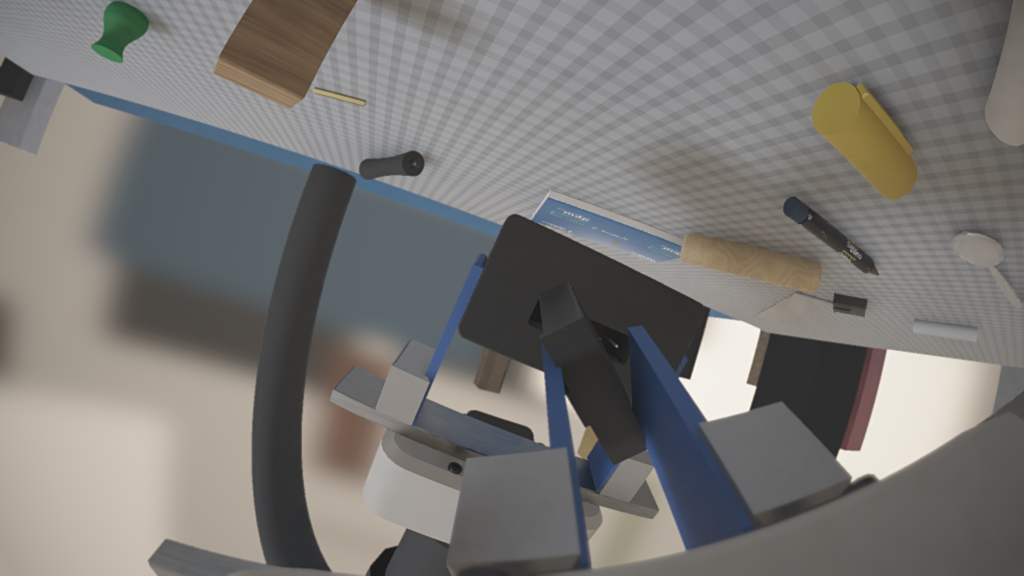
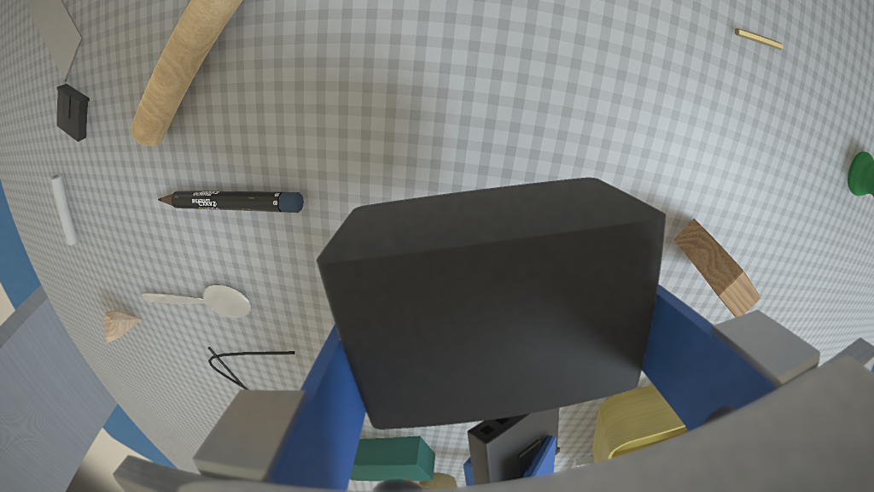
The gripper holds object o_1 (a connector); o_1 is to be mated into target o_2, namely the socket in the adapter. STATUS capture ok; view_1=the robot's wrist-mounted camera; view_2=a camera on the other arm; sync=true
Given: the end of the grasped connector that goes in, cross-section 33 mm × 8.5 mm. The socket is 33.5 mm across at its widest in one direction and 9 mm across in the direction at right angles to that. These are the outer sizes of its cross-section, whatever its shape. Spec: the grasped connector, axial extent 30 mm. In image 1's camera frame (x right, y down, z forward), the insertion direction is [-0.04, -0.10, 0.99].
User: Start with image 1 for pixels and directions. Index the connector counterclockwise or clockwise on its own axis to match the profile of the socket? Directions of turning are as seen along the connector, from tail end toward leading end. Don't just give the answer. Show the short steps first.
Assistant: Across its leading end, its midline runs from (567, 347) to (596, 333)
Matched to the socket, that would run from (574, 354) to (589, 326)
So it's rolled about 36° clockwise
Answer: counterclockwise
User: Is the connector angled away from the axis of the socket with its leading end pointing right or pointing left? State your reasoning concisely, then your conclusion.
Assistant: Leading end at (582, 340)
20 mm back along its center line: (593, 376)
If it were straight, that would be at (600, 363)
The difference has a component of 6.3 px left
At about 4.48 px/mm, that's 6.3 / 4.48 = 1.4 mm
Its tail end leans asin(1.4 / 20) = 4° that way, so its leading end points right
Answer: right
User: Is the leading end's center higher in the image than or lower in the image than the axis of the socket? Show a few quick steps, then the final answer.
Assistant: Leading end at (582, 340), socket at (583, 332)
Gap along the axis ≈ 15.7 mm
Pushed straight in, it lands at (571, 327)
Its miss has a component of 5.0 px up in the image
Scale that way ≈ 3.28 px/mm
Offset = 5.0 / 3.28 = 1.5 mm
Answer: higher
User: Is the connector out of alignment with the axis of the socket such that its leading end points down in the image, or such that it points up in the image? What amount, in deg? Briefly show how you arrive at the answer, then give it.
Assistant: Leading end at (582, 340)
20 mm back along its center line: (593, 376)
If it were straight, that would be at (600, 363)
The difference has a component of 13.4 px down in the image
At about 4.39 px/mm, that's 13.4 / 4.39 = 3.1 mm
Its tail end leans asin(3.1 / 20) = 9° that way, so its leading end points up in the image
Answer: up, 9 degrees
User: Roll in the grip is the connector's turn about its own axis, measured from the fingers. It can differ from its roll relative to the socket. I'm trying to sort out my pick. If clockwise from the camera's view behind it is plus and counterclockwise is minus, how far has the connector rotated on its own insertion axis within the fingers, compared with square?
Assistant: -20°
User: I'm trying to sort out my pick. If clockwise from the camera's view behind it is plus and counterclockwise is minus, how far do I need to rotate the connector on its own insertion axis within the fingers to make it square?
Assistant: 20°
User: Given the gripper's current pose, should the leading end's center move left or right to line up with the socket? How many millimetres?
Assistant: right, 3.8 mm
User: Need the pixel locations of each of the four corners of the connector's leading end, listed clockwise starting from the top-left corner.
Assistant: (538, 295), (568, 279), (621, 381), (594, 395)
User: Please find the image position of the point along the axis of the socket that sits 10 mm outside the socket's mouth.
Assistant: (591, 340)
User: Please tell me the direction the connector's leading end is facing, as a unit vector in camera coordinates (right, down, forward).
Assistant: [0.03, -0.25, 0.97]
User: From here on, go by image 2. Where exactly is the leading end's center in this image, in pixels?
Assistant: (516, 410)
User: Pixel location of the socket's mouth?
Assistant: (501, 375)
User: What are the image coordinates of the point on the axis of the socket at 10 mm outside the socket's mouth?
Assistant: (502, 399)
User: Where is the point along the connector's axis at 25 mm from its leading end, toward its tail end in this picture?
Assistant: (518, 464)
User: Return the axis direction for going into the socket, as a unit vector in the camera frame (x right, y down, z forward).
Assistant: [-0.14, -0.93, -0.35]
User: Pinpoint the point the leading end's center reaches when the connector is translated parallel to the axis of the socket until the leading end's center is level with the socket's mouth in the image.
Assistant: (516, 373)
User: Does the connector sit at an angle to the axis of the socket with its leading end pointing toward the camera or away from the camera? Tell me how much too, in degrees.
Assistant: away, 10 degrees
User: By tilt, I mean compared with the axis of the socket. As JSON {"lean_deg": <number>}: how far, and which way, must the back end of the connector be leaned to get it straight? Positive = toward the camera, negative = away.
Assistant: {"lean_deg": -10}
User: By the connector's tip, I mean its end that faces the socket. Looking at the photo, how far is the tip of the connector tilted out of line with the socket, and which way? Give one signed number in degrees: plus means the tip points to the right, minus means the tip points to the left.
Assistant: -2°
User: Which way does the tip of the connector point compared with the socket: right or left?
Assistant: Left
